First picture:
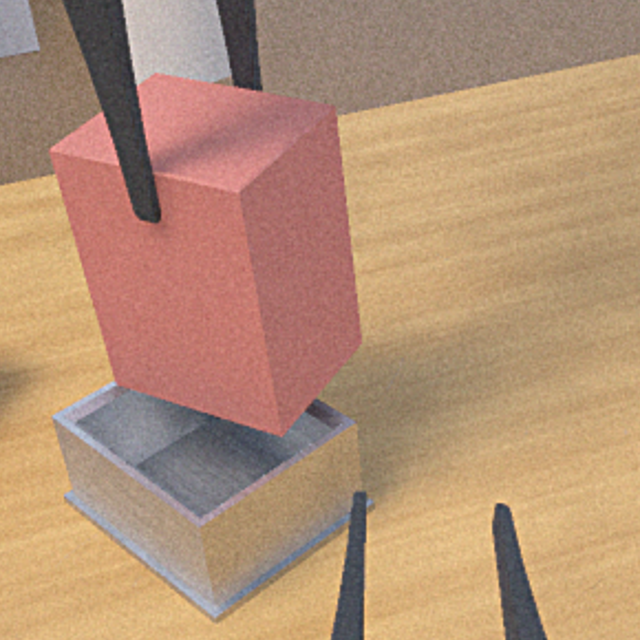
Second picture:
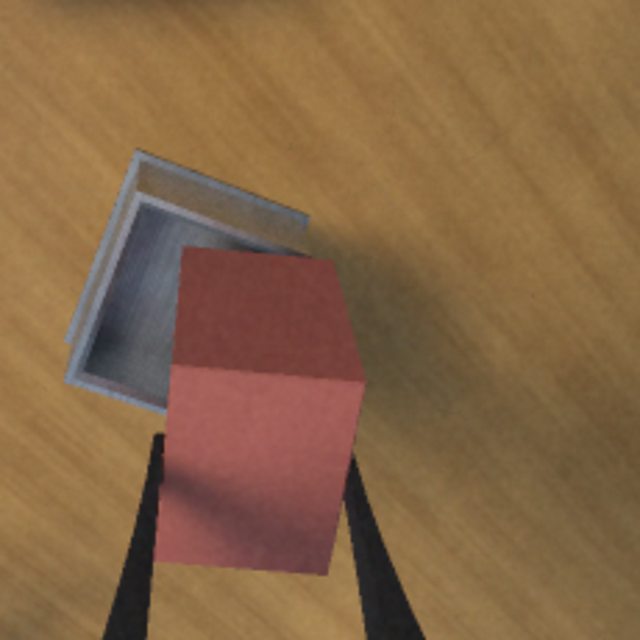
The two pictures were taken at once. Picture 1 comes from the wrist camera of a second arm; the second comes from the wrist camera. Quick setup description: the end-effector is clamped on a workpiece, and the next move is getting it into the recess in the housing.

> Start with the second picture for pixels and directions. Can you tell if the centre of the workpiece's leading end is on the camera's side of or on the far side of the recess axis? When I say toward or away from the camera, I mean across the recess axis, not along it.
Far side
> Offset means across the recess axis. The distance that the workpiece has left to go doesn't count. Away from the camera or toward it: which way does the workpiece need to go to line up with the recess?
toward
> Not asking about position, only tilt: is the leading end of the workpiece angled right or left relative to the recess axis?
Right
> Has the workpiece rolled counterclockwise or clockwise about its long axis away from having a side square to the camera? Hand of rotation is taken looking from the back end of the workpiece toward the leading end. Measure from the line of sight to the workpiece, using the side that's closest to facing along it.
Clockwise
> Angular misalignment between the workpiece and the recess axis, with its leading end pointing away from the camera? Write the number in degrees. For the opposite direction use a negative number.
1
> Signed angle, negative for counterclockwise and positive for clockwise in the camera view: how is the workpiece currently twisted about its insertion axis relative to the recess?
-16°
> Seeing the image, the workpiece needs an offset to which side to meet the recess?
The left
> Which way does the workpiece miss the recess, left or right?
right
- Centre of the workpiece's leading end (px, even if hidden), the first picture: (240, 365)
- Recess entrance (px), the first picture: (201, 419)
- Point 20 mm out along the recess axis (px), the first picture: (189, 353)
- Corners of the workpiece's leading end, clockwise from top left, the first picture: (119, 385), (204, 303), (359, 345), (281, 436)
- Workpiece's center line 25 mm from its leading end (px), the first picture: (224, 282)
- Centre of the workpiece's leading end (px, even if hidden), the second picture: (246, 338)
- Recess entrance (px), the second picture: (183, 321)
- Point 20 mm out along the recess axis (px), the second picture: (184, 356)
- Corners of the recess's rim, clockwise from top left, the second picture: (145, 210), (291, 264), (217, 419), (81, 374)
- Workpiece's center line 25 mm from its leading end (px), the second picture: (249, 383)
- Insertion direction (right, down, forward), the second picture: [-0.03, -0.49, 0.87]
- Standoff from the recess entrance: 5 mm
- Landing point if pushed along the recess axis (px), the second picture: (245, 329)
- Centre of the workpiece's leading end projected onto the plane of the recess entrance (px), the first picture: (243, 381)
